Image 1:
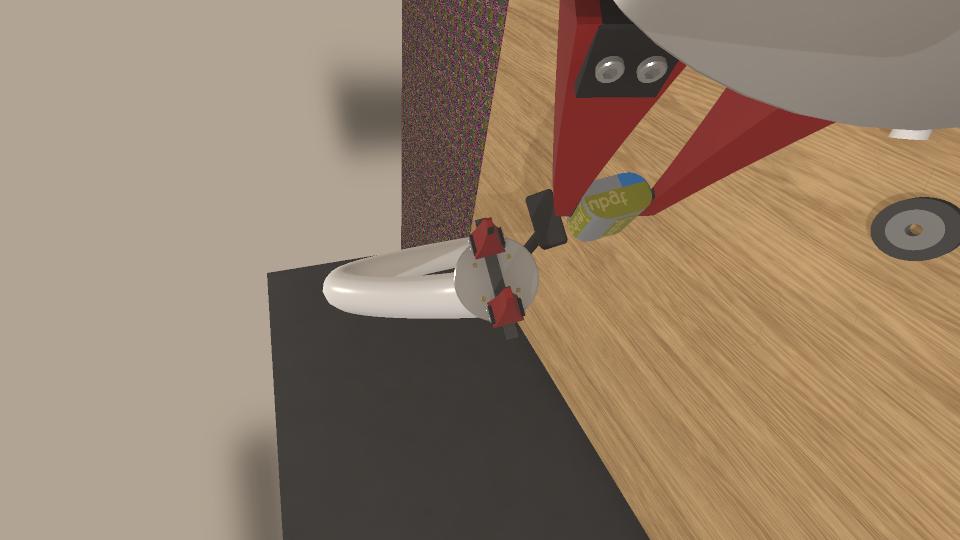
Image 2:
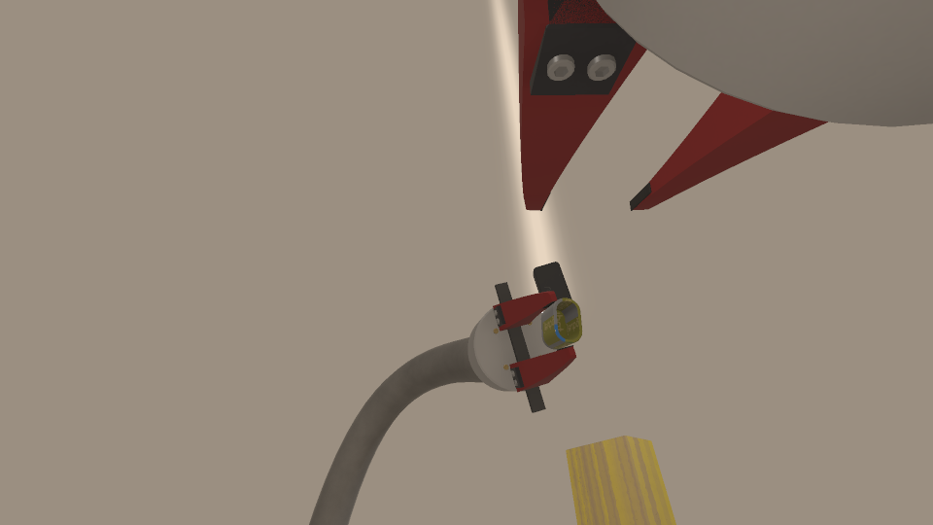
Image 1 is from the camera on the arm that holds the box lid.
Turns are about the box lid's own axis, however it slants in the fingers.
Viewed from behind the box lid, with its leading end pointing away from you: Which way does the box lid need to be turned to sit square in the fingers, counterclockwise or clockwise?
Clockwise
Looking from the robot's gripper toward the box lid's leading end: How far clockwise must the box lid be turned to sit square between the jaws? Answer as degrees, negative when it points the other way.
17
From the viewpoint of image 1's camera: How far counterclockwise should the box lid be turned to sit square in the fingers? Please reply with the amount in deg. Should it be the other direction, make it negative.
-17
